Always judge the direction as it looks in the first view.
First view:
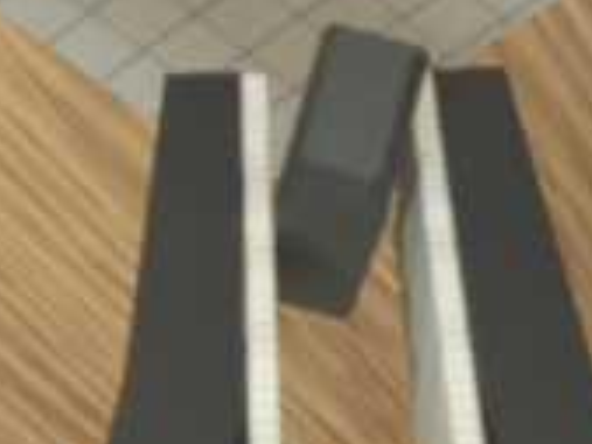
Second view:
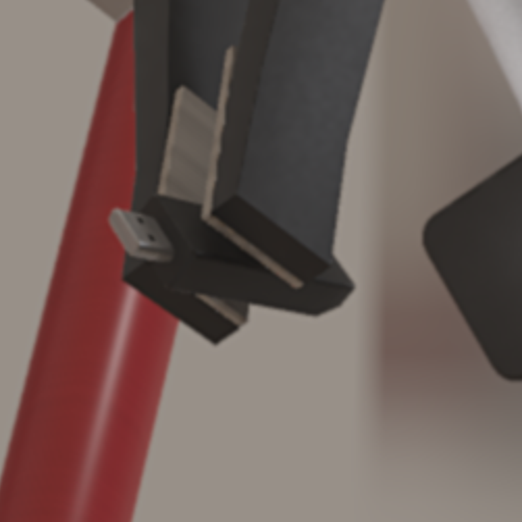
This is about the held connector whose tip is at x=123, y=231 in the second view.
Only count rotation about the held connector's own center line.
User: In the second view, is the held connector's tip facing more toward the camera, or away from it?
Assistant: Toward

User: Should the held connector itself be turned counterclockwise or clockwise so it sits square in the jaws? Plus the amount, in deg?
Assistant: Counterclockwise, 17.4°
